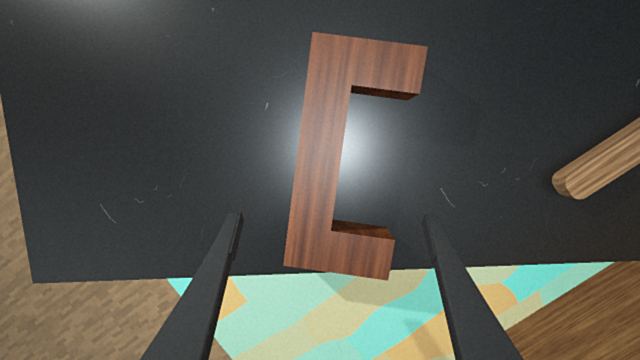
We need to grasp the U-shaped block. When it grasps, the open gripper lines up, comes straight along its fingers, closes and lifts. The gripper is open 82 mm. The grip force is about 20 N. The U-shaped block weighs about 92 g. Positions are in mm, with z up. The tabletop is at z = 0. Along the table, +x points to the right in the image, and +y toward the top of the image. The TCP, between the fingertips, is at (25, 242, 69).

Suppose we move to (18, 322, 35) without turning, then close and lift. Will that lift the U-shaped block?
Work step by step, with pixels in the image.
Open fingertips: (243, 53) and (398, 51)
Their height above the table: 35 mm
Way in: clear.
Between the pads: nothing. They close 6 mm short of it.
Answer: No.

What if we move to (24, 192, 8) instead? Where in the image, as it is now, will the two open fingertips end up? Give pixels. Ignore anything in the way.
(269, 266) and (392, 269)

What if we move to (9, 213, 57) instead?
(220, 264) and (382, 267)

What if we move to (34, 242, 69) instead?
(262, 215) and (444, 217)

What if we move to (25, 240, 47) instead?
(254, 209) and (410, 211)

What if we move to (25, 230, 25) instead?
(263, 217) and (401, 219)

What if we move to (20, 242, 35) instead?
(251, 201) and (397, 203)

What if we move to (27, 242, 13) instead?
(270, 195) and (400, 196)

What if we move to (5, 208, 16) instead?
(237, 247) and (366, 249)
